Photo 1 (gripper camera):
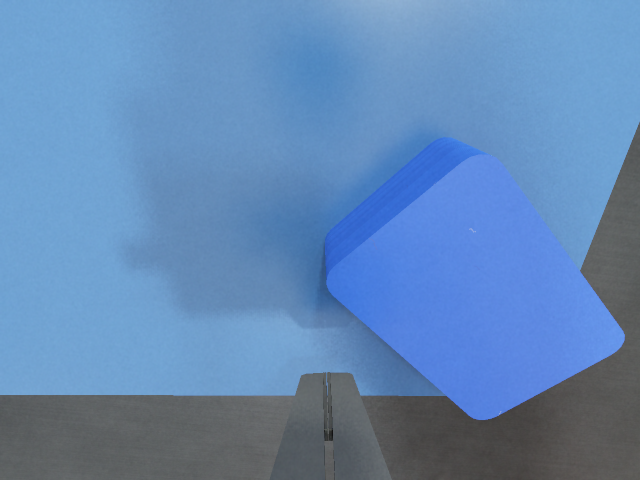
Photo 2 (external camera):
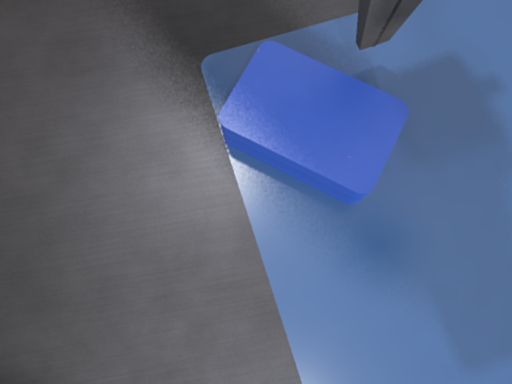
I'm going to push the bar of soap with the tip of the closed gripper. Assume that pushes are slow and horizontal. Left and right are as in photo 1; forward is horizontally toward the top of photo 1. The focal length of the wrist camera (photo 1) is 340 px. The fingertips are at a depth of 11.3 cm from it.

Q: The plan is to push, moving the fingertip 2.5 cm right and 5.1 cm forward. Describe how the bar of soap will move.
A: It slides, and turns clockwise by about 35° (seen from above).

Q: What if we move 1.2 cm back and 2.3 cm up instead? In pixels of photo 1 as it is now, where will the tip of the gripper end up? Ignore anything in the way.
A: (328, 472)

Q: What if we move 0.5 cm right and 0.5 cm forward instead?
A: (341, 365)

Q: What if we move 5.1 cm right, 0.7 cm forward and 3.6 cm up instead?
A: (556, 479)
